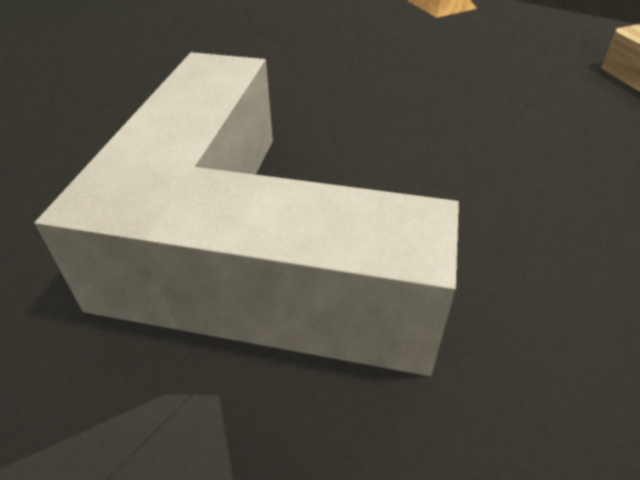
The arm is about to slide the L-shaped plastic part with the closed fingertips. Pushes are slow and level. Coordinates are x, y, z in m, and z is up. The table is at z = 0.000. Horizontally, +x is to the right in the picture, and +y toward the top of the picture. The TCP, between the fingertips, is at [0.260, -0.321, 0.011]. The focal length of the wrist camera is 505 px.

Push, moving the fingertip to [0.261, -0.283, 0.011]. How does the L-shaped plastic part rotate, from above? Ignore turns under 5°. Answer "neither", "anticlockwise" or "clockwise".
neither

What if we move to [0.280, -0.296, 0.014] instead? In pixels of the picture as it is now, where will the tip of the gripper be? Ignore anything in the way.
[294, 299]
